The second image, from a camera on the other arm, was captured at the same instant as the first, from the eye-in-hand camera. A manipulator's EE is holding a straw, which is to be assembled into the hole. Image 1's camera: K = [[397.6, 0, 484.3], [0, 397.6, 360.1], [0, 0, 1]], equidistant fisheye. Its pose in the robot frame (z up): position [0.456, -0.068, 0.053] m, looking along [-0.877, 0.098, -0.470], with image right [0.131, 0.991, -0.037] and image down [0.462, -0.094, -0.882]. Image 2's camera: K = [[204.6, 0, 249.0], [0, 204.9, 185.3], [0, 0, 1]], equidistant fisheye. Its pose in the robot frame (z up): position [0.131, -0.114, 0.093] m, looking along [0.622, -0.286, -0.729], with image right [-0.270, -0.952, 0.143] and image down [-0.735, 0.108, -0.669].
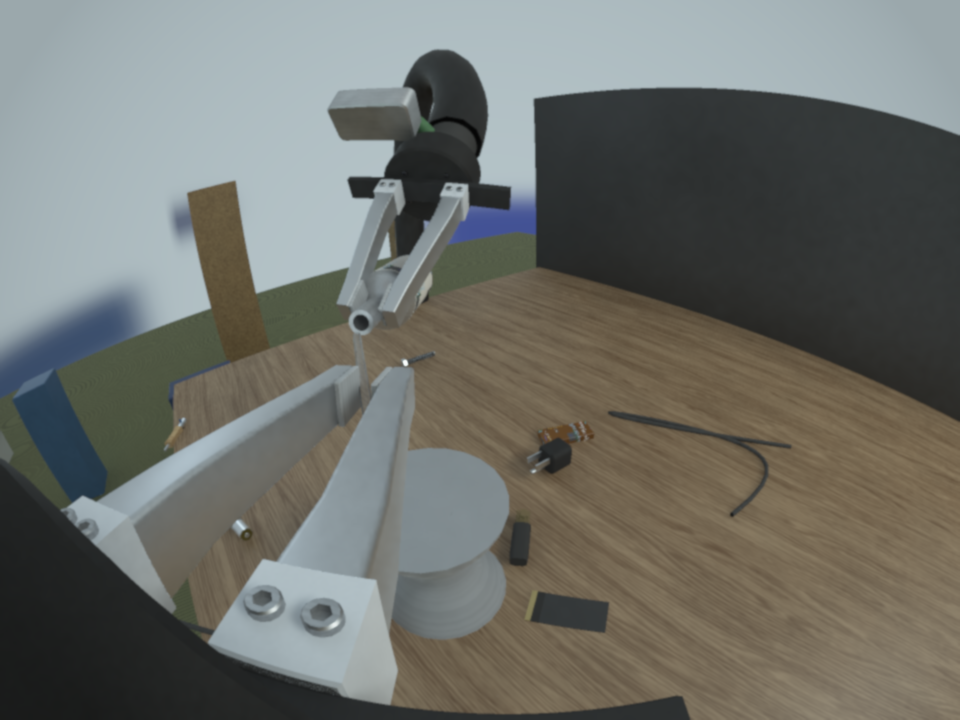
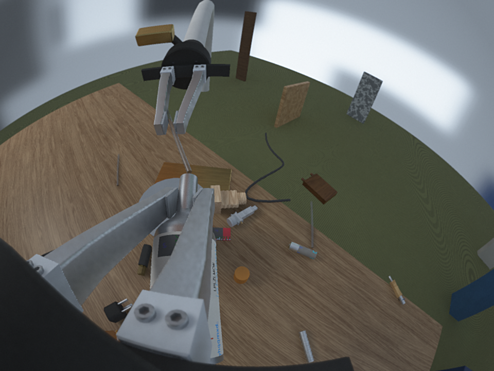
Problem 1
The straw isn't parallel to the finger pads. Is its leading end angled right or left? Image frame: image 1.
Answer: left

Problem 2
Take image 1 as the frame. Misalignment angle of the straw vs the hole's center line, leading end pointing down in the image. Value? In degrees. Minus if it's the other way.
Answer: -1

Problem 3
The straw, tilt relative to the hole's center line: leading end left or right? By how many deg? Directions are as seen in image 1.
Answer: left, 21°

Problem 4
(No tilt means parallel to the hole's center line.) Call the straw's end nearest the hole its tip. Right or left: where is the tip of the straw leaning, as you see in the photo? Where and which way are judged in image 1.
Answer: left

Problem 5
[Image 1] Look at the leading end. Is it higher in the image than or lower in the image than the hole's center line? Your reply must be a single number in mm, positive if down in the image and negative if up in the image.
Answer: 4.1
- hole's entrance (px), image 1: (361, 322)
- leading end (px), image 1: (356, 335)
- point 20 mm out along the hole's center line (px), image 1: (349, 334)
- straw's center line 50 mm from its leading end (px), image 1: (361, 372)
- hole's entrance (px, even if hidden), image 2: (188, 179)
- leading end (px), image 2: (189, 172)
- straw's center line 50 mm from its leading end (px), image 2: (176, 137)
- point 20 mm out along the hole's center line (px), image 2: (190, 161)
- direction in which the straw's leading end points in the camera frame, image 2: [0.46, 0.74, -0.50]
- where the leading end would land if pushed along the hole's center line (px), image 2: (188, 182)
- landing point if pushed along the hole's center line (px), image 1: (363, 329)
